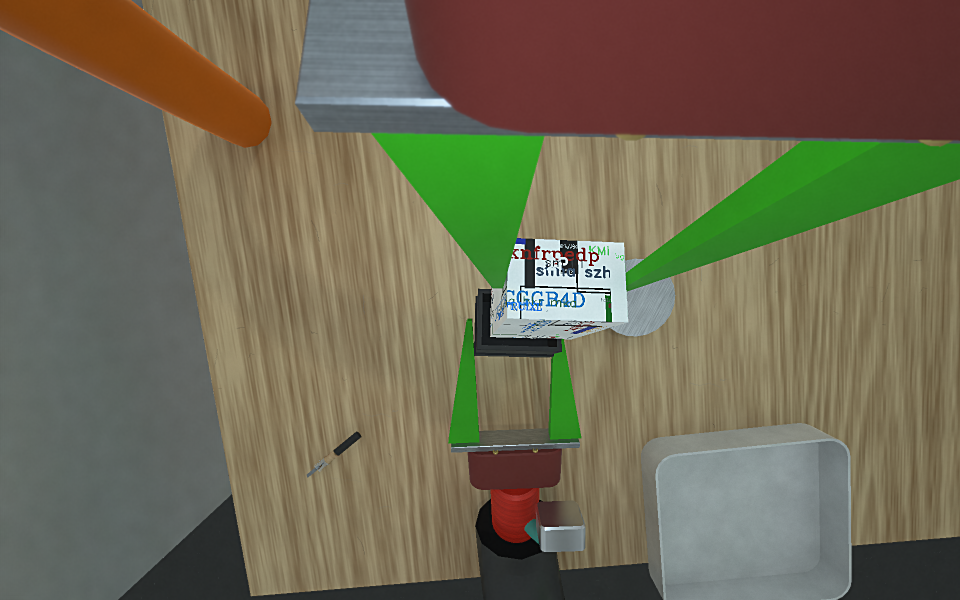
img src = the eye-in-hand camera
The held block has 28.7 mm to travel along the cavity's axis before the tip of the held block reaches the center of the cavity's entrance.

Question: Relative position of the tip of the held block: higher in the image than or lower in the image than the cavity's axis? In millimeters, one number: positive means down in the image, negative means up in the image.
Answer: -1
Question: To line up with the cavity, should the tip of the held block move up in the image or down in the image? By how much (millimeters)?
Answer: down, 1 mm
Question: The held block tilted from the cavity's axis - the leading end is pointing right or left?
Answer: left
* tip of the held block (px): [530, 310]
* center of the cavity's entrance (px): [519, 319]
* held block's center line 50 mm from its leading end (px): [551, 293]
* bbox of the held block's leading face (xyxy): [490, 282, 571, 339]
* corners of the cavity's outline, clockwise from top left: [482, 293], [556, 295], [557, 346], [481, 345]
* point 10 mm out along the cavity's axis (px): [521, 317]
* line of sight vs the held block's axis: 14.7°
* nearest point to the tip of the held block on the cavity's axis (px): [525, 312]
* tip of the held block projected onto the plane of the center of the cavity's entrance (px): [524, 317]
